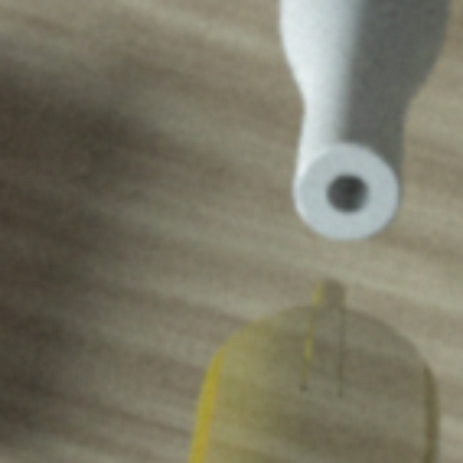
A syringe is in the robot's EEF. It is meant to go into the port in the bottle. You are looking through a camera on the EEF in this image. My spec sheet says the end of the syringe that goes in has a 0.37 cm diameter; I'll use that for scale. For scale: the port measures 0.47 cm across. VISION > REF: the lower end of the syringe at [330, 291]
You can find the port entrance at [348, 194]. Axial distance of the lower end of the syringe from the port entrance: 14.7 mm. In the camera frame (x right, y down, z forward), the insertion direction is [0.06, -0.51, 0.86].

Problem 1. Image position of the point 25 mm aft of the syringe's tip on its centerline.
[318, 428]

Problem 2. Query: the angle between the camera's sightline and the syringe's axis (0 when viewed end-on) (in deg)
29.1°

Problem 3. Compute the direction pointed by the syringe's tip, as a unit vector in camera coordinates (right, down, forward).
[0.05, -0.51, 0.86]

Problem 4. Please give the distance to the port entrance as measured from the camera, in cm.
19.6 cm

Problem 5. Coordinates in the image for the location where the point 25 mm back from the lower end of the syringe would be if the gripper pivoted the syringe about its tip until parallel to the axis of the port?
[316, 427]

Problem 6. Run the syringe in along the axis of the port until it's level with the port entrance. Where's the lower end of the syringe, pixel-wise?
[337, 225]

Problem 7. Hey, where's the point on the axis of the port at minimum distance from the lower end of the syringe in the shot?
[342, 258]

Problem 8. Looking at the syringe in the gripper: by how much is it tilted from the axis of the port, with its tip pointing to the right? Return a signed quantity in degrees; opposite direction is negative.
-0.5

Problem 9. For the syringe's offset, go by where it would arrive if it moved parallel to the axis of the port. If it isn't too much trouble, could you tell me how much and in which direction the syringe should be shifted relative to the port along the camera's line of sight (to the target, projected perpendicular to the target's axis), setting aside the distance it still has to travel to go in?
3.8 mm toward the camera

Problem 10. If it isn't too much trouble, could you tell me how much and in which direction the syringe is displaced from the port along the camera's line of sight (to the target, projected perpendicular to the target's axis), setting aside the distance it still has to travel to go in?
3.8 mm away from the camera
